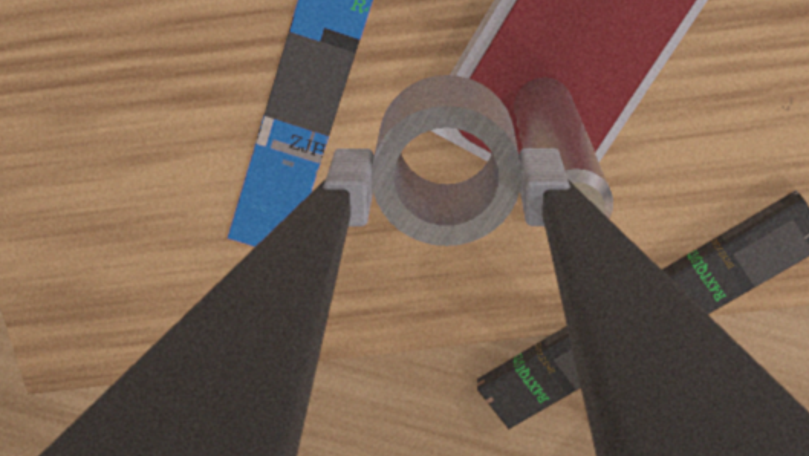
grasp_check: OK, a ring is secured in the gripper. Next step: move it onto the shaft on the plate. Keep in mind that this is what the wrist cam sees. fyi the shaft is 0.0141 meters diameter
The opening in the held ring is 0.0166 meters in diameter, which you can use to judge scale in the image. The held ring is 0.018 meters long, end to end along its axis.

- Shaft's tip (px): [576, 209]
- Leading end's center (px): [446, 140]
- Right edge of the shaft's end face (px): [604, 204]
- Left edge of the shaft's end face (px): [547, 214]
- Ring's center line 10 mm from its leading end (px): [446, 160]
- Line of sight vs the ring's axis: 19°
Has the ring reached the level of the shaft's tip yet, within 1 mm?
Yes
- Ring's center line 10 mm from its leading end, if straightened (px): [446, 160]
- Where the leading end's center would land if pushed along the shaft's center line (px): [446, 139]
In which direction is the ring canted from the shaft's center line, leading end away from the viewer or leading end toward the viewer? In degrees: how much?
0°
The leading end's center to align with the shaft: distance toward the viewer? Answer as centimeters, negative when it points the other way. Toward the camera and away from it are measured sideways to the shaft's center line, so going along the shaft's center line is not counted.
-1.7
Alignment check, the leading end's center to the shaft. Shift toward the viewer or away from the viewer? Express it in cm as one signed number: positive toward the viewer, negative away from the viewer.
-1.7
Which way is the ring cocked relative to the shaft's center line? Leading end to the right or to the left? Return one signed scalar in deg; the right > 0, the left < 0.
0
